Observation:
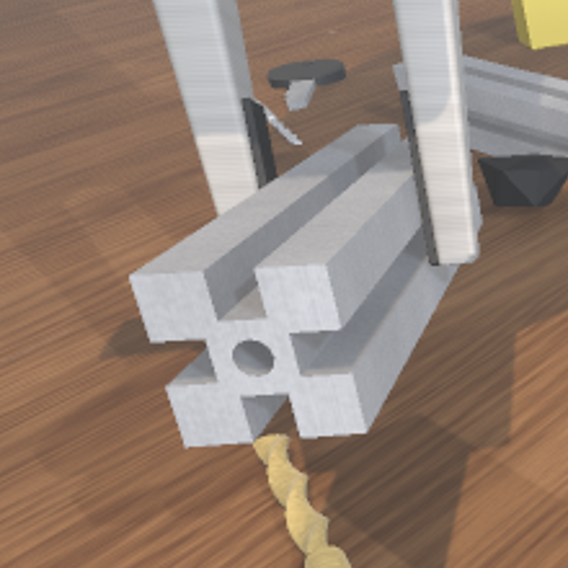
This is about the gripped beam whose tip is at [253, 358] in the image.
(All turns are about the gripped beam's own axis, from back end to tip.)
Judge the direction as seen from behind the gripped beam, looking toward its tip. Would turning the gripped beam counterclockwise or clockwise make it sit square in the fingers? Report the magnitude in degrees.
0°
